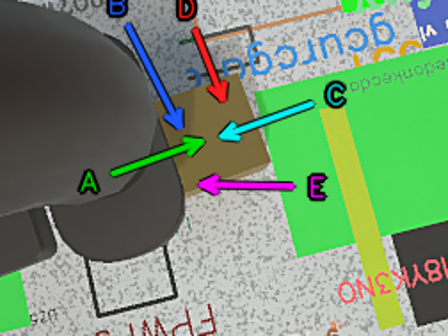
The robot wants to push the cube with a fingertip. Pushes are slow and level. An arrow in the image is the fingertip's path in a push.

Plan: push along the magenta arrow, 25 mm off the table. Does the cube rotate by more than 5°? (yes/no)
yes
